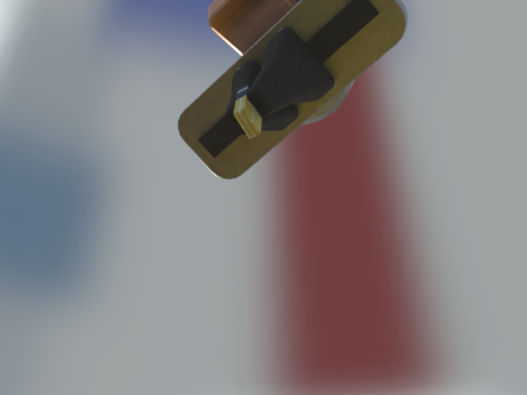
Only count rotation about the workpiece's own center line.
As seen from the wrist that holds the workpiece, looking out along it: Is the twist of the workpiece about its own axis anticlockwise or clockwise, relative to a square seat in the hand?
anticlockwise
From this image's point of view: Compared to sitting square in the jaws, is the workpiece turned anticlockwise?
no
